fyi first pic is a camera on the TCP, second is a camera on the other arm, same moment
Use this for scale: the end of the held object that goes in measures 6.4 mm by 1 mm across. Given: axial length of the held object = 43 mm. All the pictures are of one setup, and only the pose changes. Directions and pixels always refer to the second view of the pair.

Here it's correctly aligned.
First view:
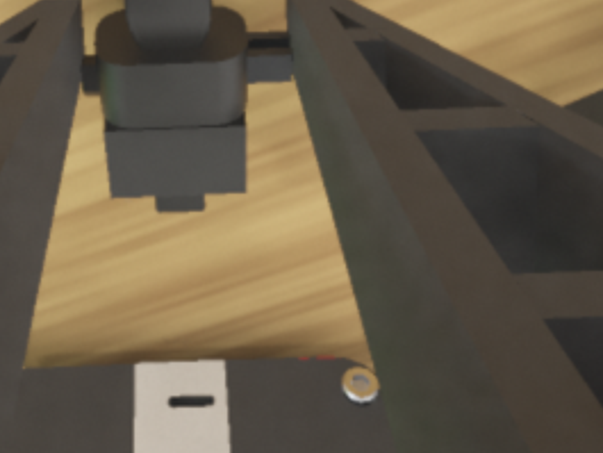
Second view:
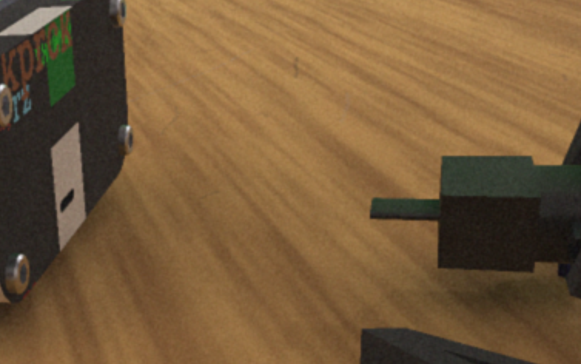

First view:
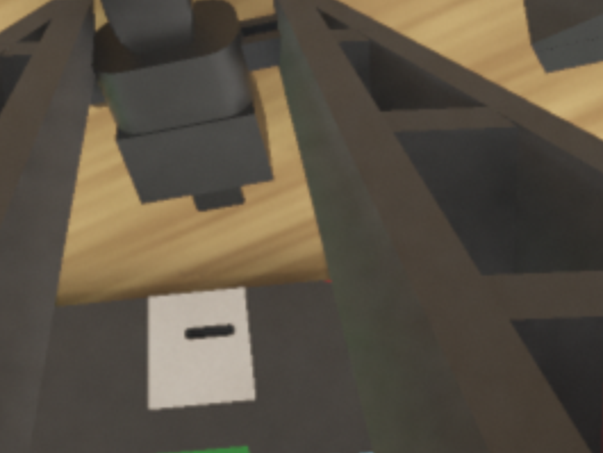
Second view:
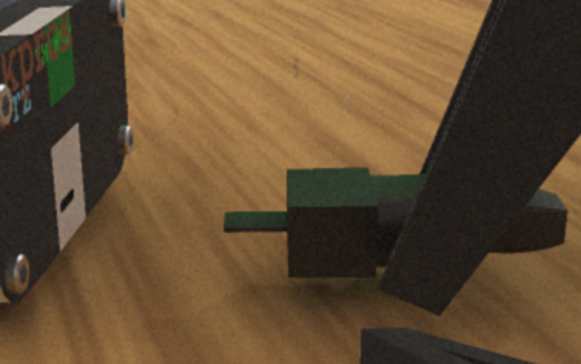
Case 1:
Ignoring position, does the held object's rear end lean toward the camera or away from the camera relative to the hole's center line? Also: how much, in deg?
away, 7°

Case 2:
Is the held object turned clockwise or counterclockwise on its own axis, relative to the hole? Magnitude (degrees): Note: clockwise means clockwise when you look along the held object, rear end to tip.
clockwise, 1°

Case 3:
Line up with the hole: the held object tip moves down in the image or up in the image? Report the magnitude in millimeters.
up, 2.6 mm

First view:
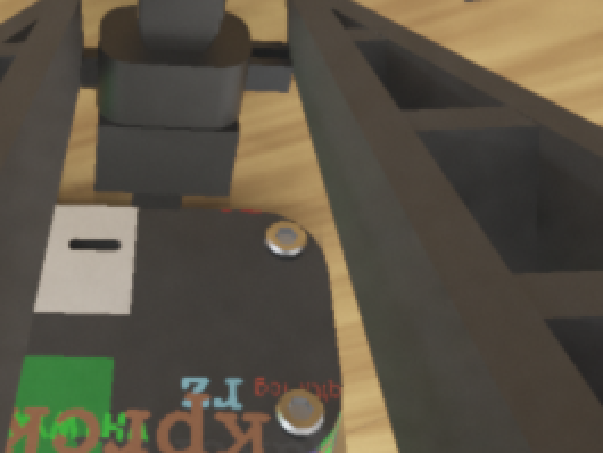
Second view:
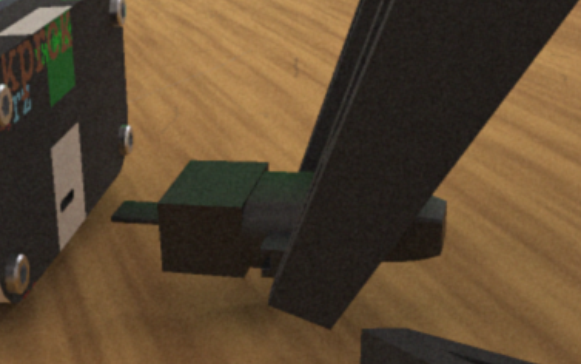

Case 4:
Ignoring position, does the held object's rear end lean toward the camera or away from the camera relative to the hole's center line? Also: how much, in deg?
toward, 5°

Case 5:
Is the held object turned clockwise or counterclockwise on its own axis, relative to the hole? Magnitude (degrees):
counterclockwise, 2°

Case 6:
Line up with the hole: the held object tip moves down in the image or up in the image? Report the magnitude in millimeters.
up, 1.4 mm

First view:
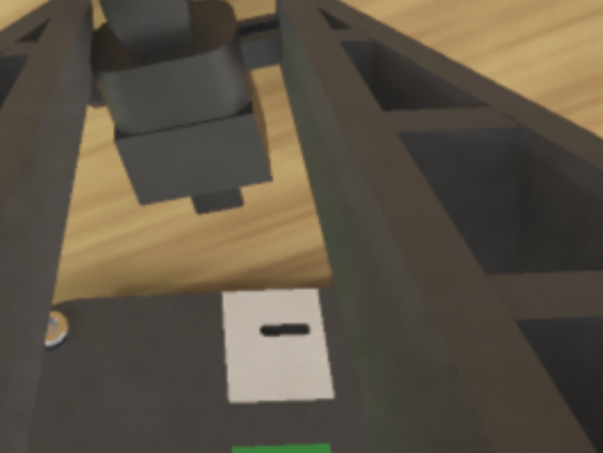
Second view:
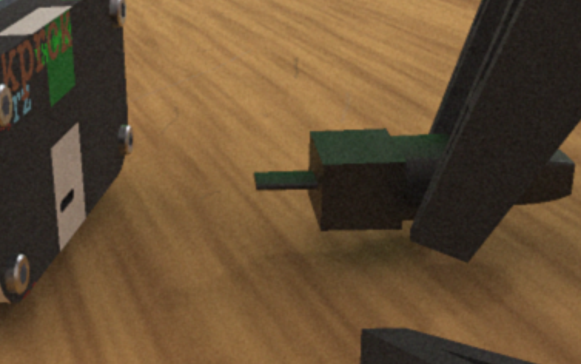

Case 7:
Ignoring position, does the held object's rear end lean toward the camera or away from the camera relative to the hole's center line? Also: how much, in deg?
away, 12°

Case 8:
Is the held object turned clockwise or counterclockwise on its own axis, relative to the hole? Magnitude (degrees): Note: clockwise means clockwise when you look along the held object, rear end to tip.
0°

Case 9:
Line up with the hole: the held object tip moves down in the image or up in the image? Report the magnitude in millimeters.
down, 3.6 mm
